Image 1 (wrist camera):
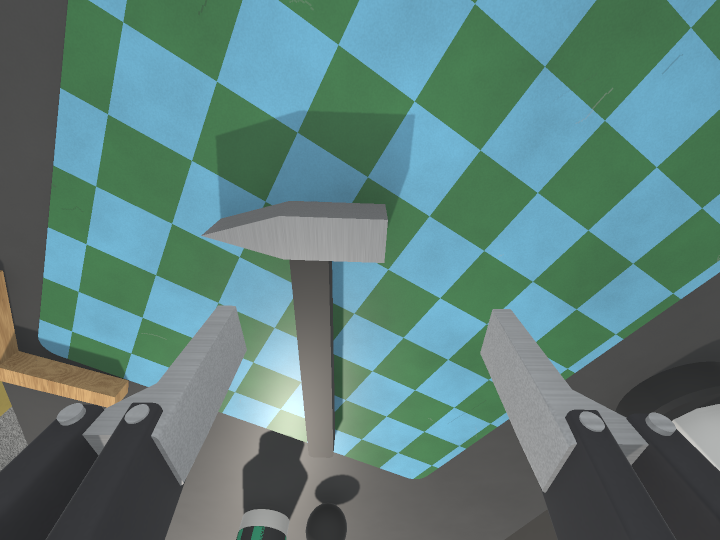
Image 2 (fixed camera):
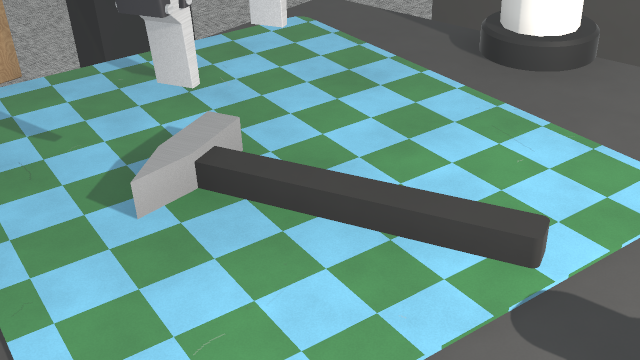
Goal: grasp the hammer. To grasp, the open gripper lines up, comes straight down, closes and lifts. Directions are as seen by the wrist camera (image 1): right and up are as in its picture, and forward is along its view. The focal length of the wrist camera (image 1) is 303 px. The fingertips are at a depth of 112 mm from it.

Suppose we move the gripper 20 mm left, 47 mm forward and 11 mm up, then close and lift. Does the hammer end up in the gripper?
No.

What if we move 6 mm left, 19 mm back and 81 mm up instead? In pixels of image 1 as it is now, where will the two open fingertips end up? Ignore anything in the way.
[196, 76] and [491, 77]

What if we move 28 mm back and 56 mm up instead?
[203, 148] and [527, 150]

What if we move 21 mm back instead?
[214, 342] and [515, 347]
